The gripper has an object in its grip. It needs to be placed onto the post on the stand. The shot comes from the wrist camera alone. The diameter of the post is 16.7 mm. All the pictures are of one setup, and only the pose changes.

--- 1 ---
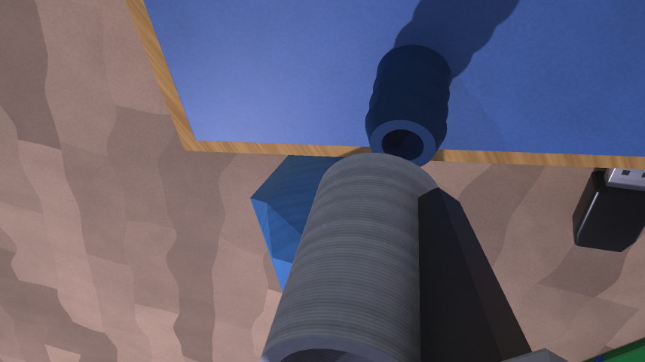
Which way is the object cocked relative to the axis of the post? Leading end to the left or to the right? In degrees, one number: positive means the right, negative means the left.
1
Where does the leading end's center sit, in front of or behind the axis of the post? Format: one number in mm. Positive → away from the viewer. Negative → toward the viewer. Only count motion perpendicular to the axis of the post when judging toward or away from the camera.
-1.8
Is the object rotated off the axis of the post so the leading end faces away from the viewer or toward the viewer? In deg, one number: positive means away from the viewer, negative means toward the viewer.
4
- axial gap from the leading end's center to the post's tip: 17.0 mm

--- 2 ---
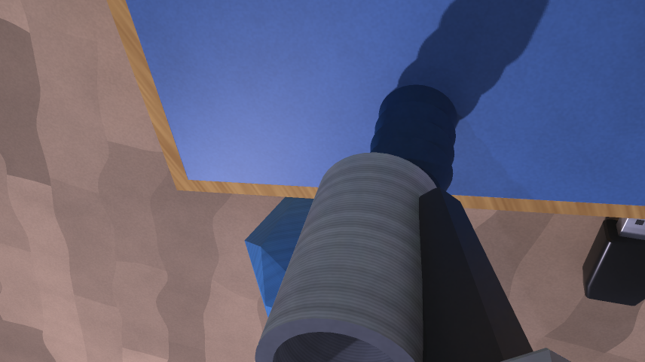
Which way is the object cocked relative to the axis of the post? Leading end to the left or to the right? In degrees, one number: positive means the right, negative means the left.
1
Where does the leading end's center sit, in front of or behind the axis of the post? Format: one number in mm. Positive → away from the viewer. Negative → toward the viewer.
-1.6
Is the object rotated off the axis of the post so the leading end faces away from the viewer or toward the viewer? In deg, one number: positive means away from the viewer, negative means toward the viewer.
5
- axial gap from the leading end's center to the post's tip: 6.2 mm

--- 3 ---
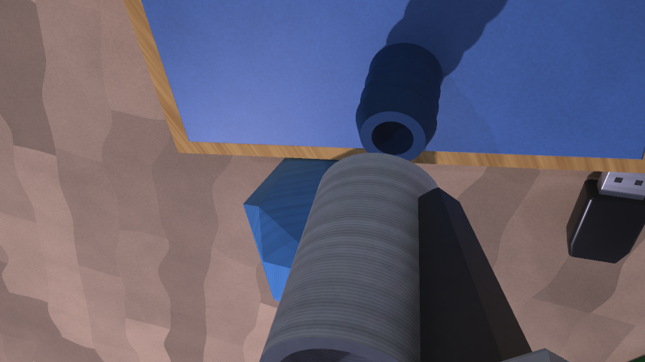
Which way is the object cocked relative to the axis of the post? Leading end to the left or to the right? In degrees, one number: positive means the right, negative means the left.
0
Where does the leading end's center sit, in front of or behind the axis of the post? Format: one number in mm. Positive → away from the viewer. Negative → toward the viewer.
-0.2
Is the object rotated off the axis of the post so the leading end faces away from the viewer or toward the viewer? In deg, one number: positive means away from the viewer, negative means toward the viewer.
1
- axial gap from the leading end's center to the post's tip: 17.9 mm

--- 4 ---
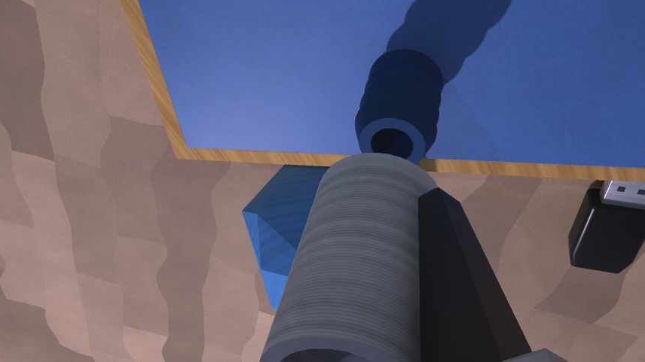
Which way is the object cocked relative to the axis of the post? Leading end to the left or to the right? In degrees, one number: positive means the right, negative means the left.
0
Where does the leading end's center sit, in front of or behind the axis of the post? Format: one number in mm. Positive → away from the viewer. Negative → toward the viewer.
0.0
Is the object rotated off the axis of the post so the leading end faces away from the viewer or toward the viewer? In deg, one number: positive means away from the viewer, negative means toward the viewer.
0
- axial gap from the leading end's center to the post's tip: 15.8 mm

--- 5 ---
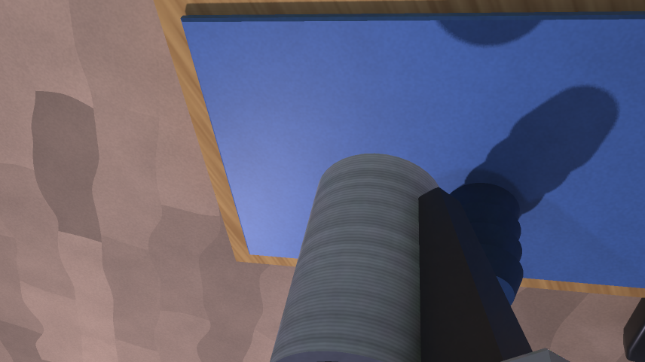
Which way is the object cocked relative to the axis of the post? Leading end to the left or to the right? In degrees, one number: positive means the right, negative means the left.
-2
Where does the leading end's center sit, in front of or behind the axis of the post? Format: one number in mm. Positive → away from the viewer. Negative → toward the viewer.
-23.1
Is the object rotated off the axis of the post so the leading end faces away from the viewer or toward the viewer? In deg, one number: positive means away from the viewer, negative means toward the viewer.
-3
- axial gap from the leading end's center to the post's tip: 0.8 mm

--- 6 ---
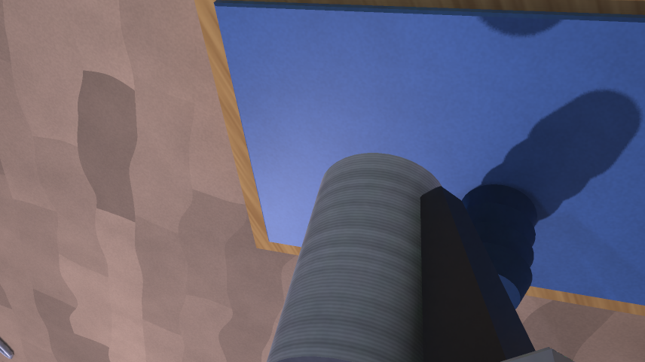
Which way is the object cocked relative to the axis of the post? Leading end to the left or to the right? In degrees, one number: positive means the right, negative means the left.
-7
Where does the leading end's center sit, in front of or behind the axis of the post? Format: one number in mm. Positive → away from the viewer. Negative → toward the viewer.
-20.7
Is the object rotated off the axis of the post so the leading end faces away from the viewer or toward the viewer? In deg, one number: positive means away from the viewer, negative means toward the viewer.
-7
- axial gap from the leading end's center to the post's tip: 3.3 mm

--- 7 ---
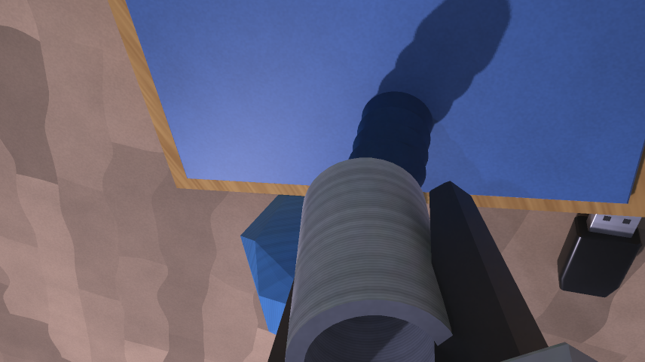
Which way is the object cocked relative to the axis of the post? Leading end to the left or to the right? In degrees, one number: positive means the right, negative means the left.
-9
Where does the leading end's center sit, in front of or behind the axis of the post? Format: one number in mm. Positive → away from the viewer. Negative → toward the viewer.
-7.0
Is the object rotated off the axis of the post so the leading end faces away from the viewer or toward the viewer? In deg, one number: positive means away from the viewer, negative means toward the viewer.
13
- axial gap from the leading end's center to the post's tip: 14.5 mm
